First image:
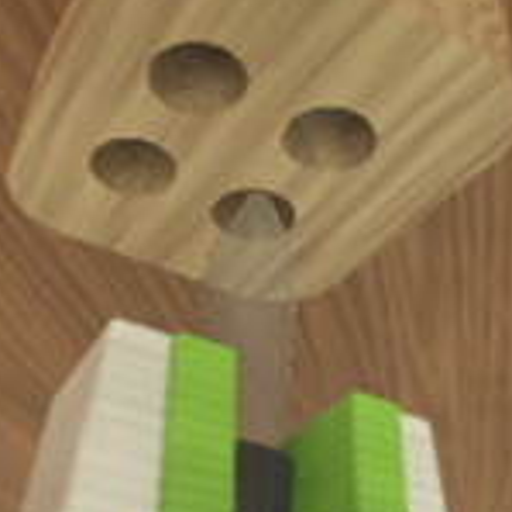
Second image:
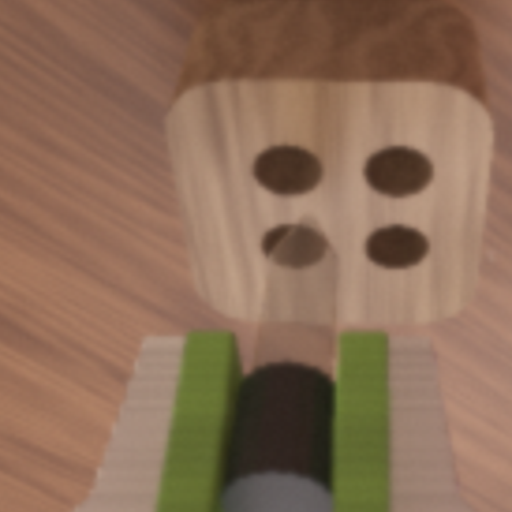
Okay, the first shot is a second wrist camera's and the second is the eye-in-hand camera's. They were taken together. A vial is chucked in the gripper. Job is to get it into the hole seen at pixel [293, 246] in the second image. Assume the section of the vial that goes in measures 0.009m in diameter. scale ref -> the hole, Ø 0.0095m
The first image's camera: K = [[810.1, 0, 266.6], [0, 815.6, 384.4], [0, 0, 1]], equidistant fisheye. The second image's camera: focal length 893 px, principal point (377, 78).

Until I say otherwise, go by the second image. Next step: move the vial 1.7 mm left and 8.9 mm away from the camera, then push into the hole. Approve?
Not yet. Swing the vial's rear end 4° away from the camera, pivoting on its tip. Then make that move, and guide it straight in.
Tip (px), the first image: (259, 199)
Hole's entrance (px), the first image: (329, 140)
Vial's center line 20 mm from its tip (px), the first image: (240, 378)
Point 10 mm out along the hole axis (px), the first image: (329, 219)
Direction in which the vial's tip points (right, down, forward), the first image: [0.08, -0.92, 0.39]
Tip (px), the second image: (308, 220)
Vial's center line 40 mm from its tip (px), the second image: (278, 501)
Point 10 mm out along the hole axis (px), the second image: (287, 302)
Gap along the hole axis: 3.1 mm
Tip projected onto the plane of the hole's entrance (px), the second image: (310, 204)
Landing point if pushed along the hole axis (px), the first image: (260, 176)
